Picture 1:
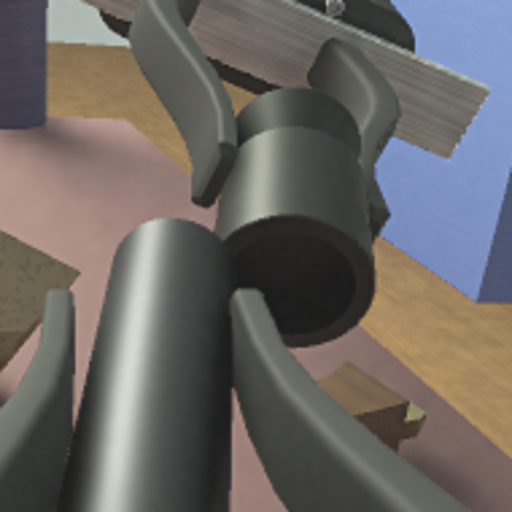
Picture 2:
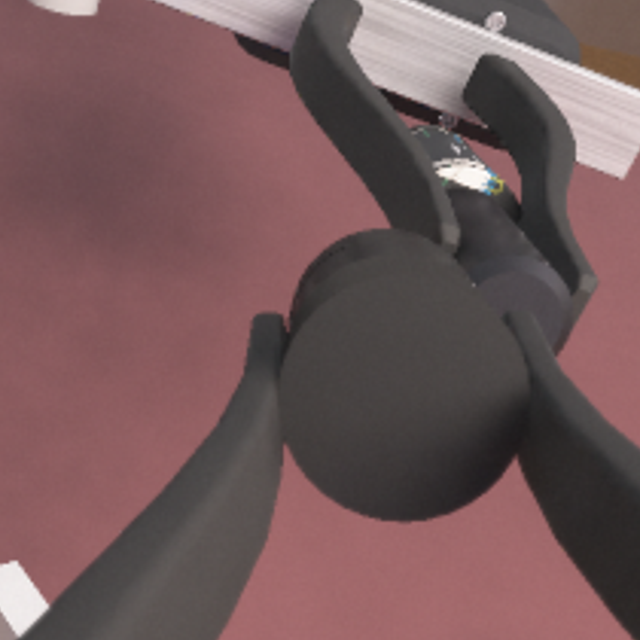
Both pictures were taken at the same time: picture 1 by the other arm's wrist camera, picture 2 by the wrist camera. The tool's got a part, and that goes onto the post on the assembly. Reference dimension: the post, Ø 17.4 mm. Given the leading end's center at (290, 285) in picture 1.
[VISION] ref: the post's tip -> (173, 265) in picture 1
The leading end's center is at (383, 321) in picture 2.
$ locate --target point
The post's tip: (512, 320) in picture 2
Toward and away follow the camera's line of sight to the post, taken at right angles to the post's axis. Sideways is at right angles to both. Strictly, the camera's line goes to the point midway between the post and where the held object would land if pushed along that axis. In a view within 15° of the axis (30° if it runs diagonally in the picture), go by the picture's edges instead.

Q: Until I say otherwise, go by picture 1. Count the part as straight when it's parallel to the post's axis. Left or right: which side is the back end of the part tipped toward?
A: Right
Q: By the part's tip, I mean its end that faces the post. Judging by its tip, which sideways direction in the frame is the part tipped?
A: Left
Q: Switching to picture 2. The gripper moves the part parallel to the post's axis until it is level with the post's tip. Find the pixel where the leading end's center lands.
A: (381, 310)
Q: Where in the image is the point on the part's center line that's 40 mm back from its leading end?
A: (402, 394)
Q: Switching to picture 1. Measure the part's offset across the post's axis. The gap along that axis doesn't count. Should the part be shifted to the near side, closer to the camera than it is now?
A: Yes
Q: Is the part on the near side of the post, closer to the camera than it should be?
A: No
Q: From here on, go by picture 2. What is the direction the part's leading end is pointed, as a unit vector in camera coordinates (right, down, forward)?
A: [0.01, -0.10, 0.99]
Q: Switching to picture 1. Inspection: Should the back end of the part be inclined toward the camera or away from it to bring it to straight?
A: The back end should be inclined 5.1° away from the camera.
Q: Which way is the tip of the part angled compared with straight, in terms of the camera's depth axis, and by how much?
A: Away from the camera, 5.1°
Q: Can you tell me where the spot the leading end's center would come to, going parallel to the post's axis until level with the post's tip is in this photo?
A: (291, 304)
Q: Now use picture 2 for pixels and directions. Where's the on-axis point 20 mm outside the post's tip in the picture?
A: (539, 366)
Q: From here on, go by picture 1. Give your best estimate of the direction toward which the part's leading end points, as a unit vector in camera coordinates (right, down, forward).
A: [-0.17, 0.55, -0.81]
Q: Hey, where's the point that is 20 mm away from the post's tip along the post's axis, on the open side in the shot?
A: (181, 202)
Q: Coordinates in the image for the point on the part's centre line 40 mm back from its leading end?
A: (293, 153)
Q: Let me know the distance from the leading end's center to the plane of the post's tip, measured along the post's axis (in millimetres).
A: 5.2 mm
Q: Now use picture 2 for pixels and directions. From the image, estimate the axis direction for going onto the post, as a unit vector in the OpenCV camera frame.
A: [0.00, -0.20, 0.98]
